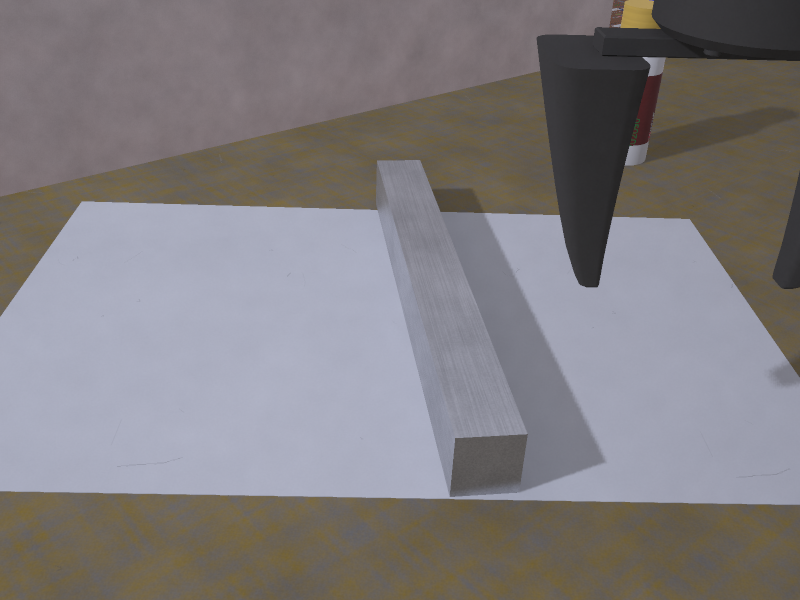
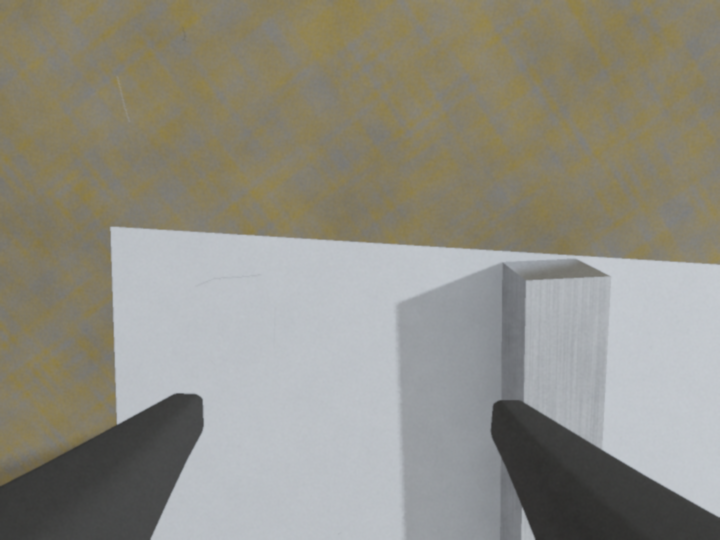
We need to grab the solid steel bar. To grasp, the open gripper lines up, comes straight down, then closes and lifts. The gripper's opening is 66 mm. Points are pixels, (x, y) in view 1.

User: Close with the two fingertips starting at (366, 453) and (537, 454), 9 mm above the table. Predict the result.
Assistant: It swings in the fingers, since they grip too far from its center of mass.
